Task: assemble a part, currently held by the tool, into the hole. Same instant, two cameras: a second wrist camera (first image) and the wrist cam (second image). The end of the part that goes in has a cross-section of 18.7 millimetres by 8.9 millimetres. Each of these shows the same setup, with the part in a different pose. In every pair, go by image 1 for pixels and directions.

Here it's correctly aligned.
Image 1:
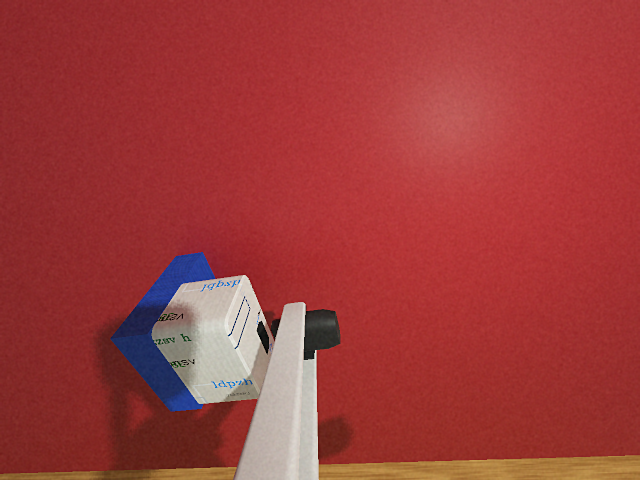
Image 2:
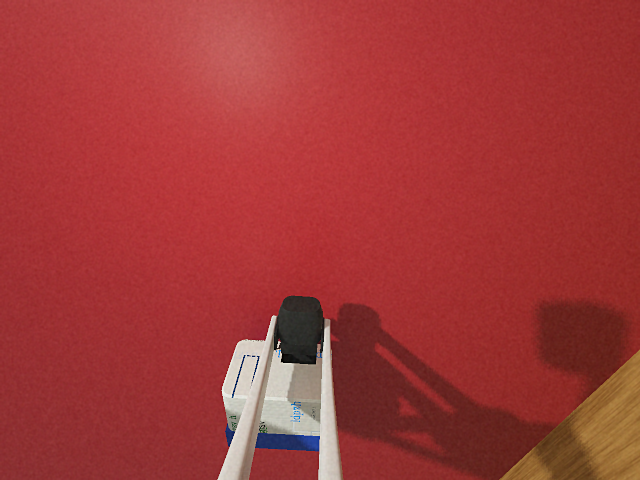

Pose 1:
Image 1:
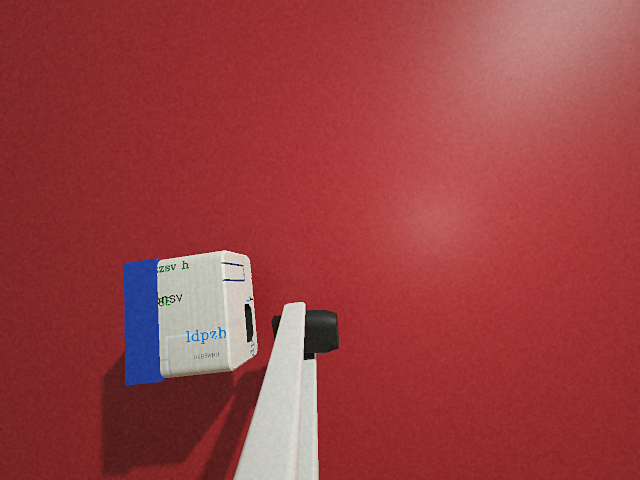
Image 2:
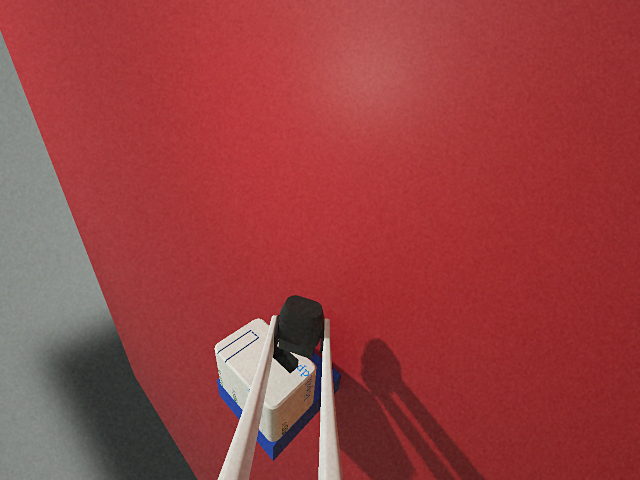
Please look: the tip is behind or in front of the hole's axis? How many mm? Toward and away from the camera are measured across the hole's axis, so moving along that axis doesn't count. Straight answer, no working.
3 mm behind

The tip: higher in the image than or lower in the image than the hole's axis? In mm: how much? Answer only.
7 mm lower
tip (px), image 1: x=276, y=332
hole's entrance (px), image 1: x=249, y=322
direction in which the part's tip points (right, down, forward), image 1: [-0.99, 0.06, 0.11]

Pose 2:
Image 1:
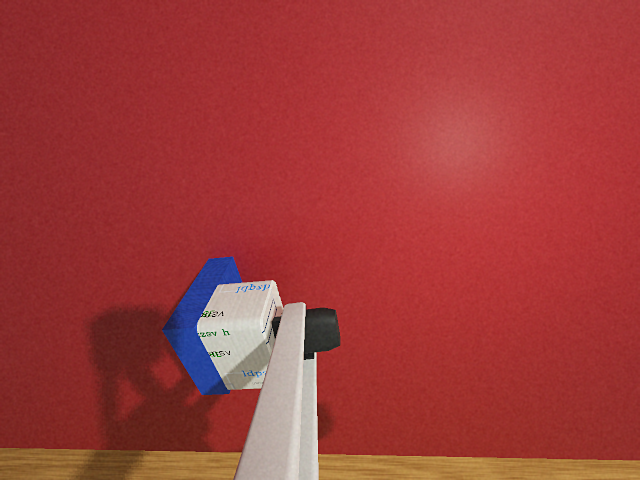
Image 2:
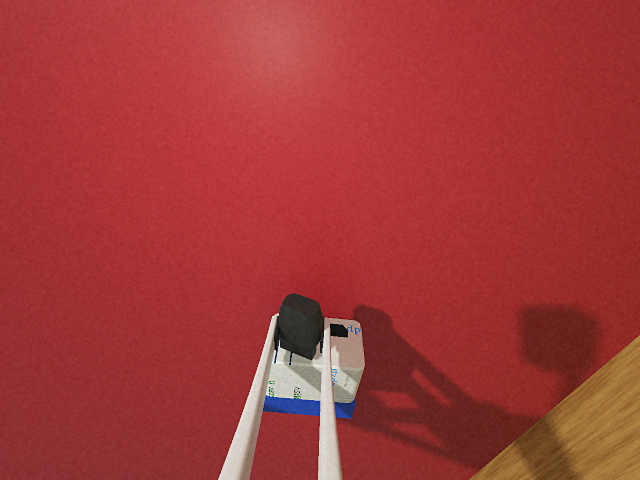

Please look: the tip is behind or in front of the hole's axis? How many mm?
24 mm in front

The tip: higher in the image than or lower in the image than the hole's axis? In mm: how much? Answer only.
0 mm
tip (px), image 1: x=276, y=334
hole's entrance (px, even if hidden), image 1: x=285, y=333
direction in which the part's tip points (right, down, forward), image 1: [-0.98, 0.15, 0.11]
